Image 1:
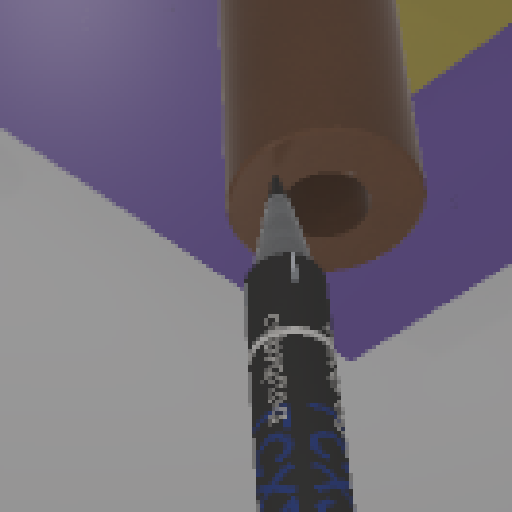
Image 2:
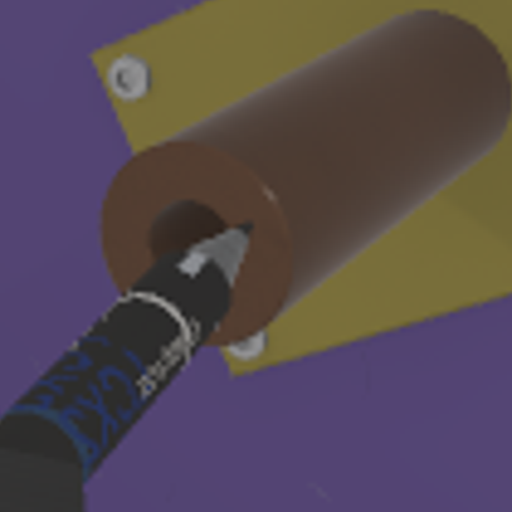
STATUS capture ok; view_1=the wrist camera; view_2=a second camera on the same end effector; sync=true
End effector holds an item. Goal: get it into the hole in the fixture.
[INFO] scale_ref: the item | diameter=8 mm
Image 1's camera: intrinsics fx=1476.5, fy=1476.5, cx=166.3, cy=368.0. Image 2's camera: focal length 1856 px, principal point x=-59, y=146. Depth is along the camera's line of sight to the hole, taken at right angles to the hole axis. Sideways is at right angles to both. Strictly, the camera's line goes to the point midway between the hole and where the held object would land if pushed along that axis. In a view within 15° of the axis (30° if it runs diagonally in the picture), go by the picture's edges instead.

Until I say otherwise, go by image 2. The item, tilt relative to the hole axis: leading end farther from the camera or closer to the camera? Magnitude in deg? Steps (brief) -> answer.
If it were straight, the item would be seen about 30° from end-on
It's seen about 27° from end-on
Its tail end leans 30 - 27 = 3° closer to the camera, so its leading end points farther from the camera
=> Farther, 3 deg
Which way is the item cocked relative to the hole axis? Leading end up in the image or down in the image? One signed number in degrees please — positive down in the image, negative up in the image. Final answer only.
-6
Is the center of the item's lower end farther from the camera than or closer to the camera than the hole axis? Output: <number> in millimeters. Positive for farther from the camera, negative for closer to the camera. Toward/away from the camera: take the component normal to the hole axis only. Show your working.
Image 2: leading end at x=249, y=225, hole at x=191, y=246
Image 1: leading end at x=275, y=177, hole at x=325, y=205
Let g be the gap along the axis, d the offset away from image 2's camera, and s the offset downward in image 2
s ≈ 1.4 mm
In image 2 it looks -5.9 mm out along the axis: 0.53 g + 0.85 d - 0.01 s = -5.9
In image 1 it looks -5.0 mm across the axis (right is positive): 0.76 d + 0.65 s = -5.0
Solving: g = 1.4 mm, d = -7.8 mm
=> -7.8
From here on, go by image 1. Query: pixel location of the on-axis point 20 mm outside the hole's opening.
x=339, y=345
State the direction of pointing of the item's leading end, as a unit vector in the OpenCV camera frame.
[0.00, -0.68, 0.73]
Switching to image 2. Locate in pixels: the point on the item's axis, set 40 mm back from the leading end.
x=94, y=394
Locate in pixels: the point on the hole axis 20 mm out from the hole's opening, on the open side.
x=95, y=309
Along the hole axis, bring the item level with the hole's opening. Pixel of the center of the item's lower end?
x=255, y=221
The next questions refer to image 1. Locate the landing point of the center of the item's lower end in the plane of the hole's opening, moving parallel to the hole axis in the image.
x=274, y=170
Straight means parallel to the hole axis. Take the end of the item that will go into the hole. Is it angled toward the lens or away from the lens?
Away from the lens
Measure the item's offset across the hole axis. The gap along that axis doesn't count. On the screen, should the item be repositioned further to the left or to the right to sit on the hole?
It should be repositioned further to the right.
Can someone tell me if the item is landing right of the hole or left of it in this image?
It's landing left of it.
